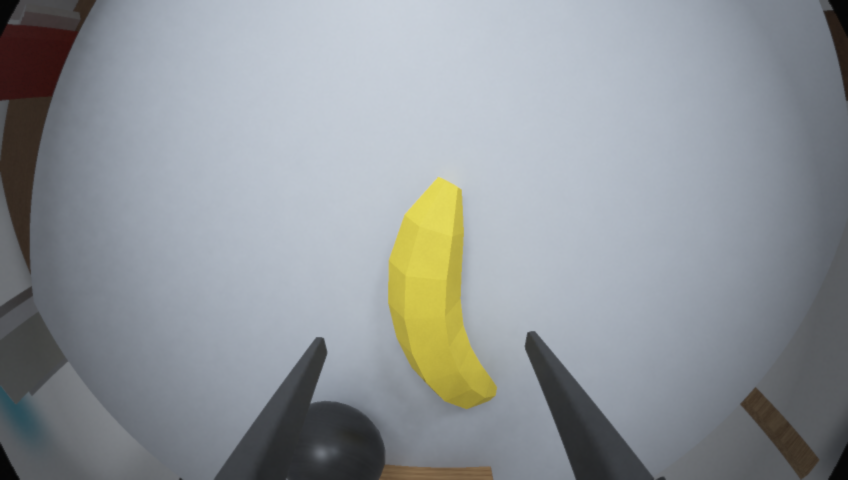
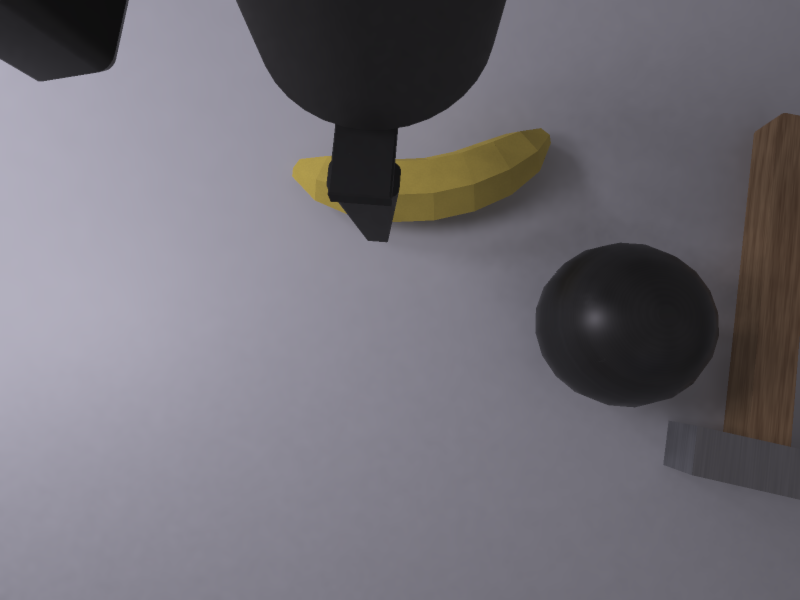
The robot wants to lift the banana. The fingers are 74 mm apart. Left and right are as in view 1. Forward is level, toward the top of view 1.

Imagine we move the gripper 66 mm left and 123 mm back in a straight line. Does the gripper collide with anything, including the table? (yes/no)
yes
